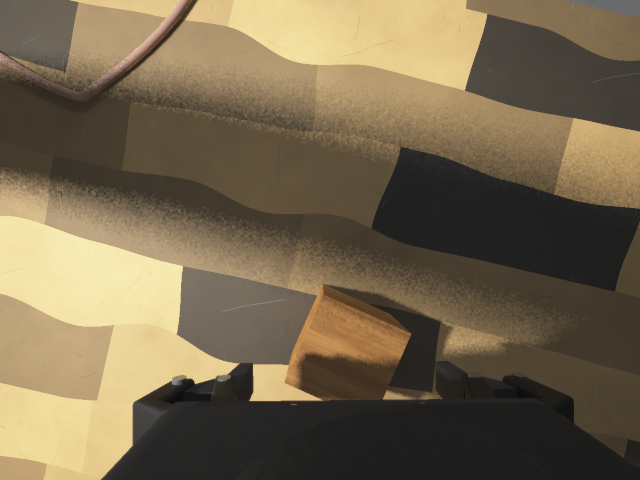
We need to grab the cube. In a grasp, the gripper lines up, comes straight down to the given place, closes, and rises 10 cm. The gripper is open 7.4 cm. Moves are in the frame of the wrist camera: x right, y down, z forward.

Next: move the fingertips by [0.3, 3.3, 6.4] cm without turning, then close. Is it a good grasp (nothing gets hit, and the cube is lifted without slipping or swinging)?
No.
